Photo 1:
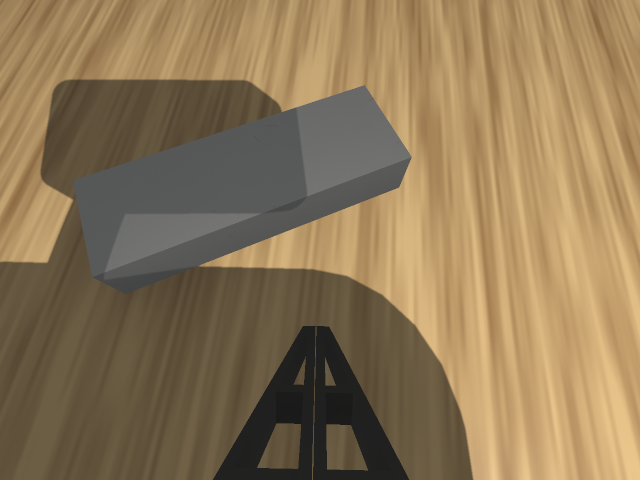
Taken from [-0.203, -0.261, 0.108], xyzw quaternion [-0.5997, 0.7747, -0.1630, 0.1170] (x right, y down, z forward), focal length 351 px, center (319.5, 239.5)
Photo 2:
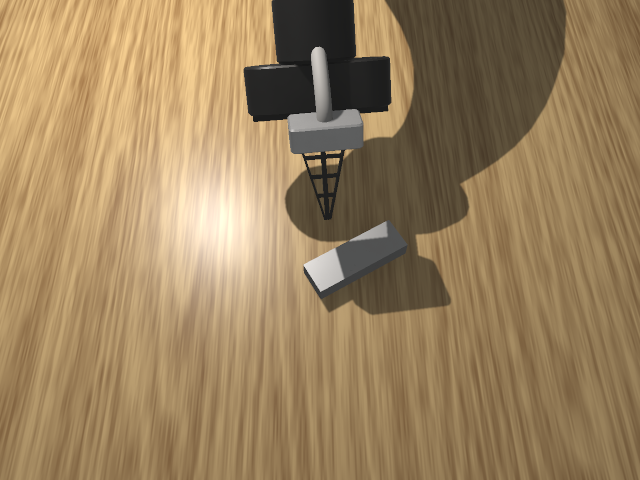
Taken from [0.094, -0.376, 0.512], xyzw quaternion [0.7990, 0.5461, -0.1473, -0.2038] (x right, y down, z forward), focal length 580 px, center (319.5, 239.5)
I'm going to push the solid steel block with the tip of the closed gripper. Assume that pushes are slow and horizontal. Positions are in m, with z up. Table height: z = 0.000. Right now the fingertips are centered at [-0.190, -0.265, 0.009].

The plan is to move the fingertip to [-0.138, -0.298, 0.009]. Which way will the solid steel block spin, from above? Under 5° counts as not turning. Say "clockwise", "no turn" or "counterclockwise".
counterclockwise

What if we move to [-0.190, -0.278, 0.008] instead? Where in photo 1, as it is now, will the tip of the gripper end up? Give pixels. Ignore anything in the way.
[360, 324]

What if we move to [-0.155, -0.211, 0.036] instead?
[44, 228]

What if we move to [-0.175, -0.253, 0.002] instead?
[267, 302]

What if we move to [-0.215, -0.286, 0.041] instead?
[471, 422]

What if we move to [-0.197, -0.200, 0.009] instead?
[67, 432]
